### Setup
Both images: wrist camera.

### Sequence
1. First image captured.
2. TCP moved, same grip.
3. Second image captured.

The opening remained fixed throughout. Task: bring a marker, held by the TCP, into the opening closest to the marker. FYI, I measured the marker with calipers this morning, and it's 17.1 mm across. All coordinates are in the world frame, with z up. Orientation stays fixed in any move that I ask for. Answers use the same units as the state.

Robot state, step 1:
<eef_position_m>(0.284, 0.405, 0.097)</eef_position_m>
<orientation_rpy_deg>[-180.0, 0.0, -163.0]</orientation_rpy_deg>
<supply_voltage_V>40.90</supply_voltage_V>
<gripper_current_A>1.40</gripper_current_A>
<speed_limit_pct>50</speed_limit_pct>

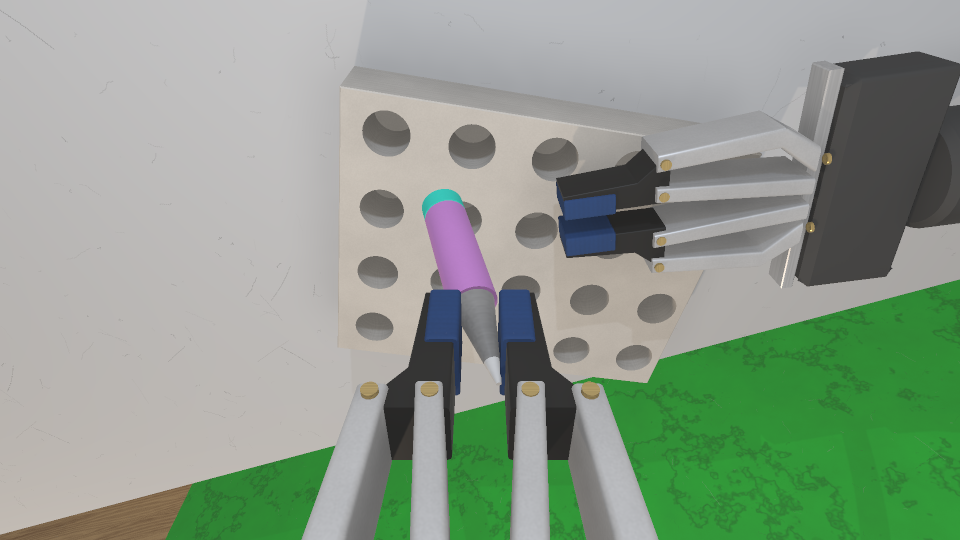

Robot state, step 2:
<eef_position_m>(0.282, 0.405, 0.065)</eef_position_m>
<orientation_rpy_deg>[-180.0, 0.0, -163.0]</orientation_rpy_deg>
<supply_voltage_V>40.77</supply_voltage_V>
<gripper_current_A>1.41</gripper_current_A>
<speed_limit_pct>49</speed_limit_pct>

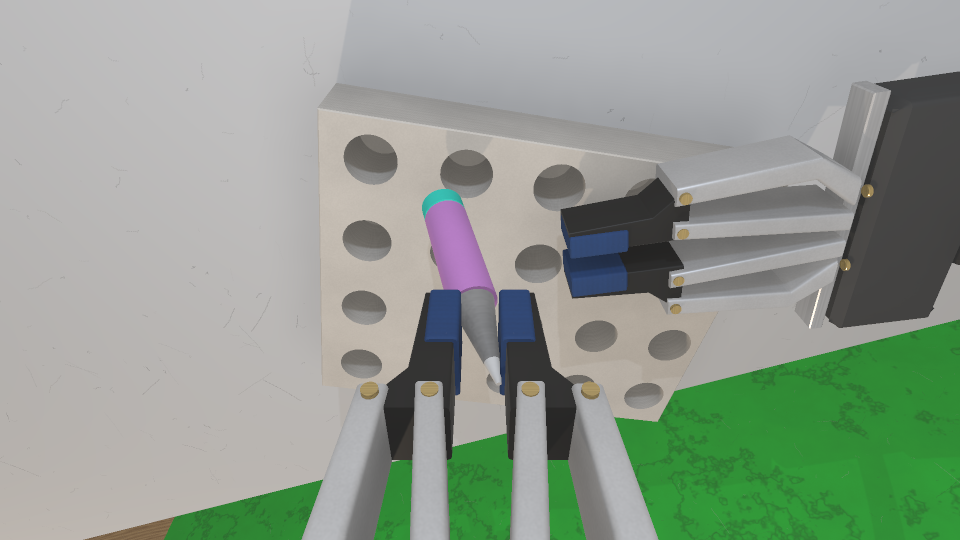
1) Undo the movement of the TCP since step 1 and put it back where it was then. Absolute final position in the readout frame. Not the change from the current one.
(0.284, 0.405, 0.097)
